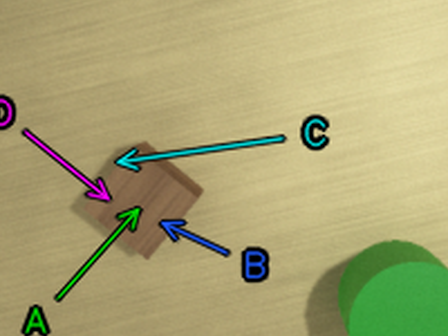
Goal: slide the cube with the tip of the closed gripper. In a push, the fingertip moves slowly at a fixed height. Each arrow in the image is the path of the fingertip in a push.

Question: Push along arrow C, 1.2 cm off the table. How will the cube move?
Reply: It slides, and turns counterclockwise by about 40° (seen from above).
